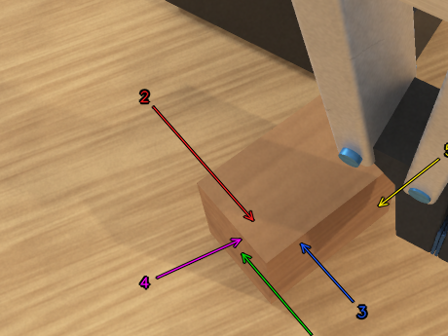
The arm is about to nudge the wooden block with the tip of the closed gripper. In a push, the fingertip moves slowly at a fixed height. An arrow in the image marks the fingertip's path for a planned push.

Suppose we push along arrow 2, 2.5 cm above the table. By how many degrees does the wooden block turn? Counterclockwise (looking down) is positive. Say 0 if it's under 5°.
45
